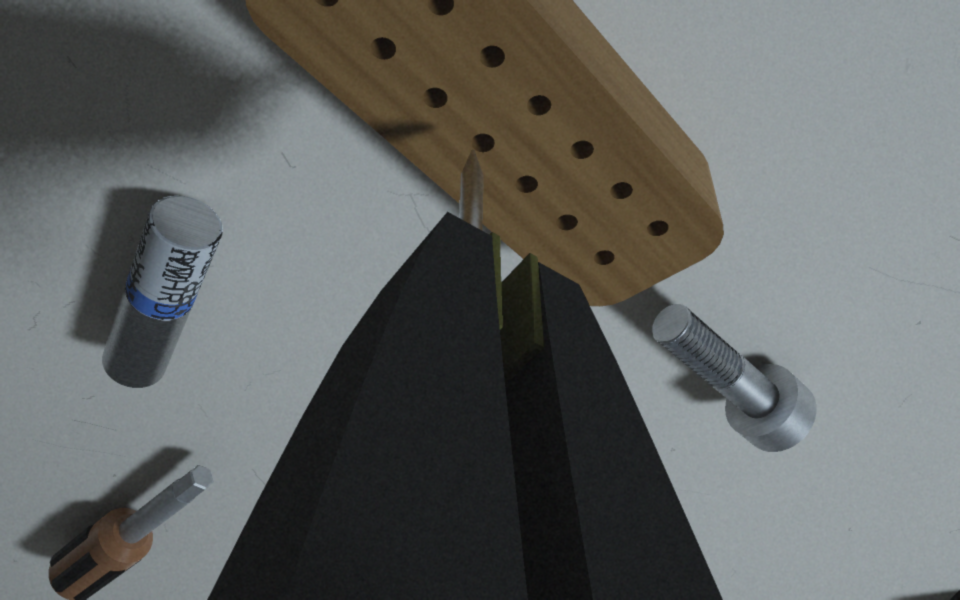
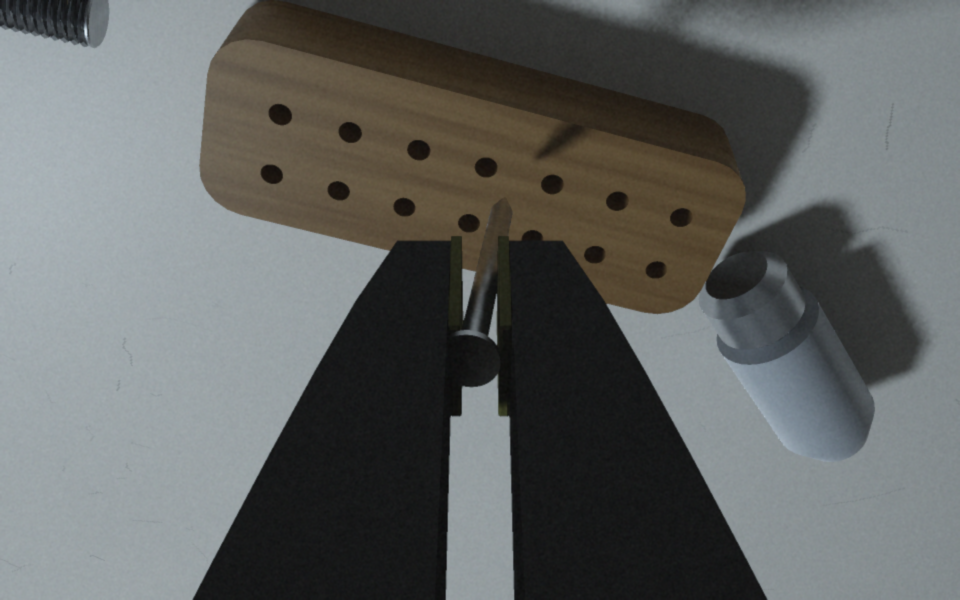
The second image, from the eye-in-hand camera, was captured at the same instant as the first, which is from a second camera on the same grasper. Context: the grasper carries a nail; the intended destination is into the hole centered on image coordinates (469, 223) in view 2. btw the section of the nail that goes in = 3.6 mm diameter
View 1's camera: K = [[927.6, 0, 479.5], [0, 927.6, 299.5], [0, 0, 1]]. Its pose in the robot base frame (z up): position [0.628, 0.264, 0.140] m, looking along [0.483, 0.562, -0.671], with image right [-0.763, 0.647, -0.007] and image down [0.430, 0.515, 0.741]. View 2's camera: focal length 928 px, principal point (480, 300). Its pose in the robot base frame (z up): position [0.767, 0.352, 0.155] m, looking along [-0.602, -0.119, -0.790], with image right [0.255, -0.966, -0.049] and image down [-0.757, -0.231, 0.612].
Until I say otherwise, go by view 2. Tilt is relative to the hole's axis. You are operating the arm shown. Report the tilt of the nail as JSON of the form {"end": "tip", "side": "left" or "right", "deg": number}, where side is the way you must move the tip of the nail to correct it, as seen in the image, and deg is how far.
{"end": "tip", "side": "left", "deg": 4}
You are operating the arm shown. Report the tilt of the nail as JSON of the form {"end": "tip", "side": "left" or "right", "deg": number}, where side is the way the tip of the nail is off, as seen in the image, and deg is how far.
{"end": "tip", "side": "right", "deg": 4}
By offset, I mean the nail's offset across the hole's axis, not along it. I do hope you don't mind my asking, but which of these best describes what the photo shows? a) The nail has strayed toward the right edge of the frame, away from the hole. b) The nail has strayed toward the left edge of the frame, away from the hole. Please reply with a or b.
a
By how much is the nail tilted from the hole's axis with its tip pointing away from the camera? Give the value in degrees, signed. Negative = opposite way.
+6
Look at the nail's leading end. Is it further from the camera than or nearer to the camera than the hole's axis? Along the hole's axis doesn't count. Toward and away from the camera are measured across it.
nearer
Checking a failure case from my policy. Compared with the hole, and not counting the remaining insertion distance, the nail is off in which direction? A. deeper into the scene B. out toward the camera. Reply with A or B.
B
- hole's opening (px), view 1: (539, 105)
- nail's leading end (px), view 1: (472, 150)
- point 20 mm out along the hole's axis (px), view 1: (544, 188)
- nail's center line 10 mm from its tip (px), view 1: (471, 198)
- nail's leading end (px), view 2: (504, 198)
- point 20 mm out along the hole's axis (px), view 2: (461, 291)
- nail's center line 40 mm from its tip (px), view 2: (475, 329)
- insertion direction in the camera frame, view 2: [0.05, -0.61, 0.79]
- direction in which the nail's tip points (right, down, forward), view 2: [0.12, -0.51, 0.85]
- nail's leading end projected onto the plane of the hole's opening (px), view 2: (505, 178)
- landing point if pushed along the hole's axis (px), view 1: (473, 125)
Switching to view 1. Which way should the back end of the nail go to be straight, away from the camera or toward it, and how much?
Toward the camera, 8 degrees.
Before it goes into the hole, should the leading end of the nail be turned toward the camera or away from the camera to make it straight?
away
